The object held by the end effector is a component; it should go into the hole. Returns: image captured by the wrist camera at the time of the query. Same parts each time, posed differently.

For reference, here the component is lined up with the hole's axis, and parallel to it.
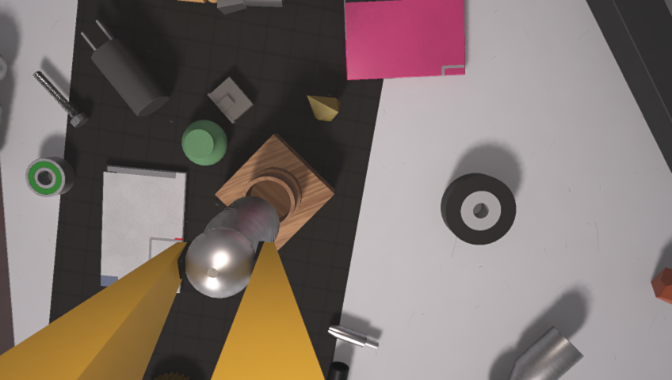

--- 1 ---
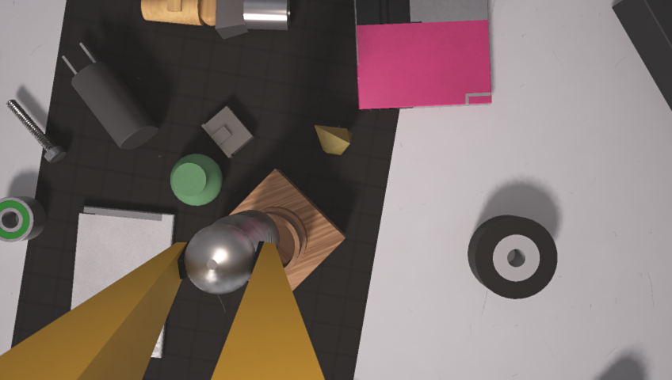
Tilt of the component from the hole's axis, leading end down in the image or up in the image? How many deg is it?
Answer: 0°
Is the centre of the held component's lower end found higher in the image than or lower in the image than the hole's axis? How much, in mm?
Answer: Higher, 5.1 mm
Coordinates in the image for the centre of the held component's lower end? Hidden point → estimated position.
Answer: (251, 238)
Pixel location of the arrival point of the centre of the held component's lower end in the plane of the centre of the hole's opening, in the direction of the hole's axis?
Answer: (254, 236)

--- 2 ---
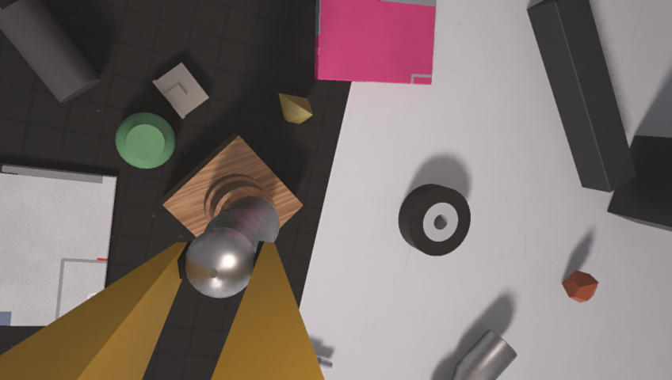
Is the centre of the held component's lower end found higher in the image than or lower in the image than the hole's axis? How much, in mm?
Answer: 0.0 mm
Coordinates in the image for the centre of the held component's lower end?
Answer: (251, 223)
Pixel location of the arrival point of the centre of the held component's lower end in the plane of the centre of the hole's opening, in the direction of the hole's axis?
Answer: (246, 218)
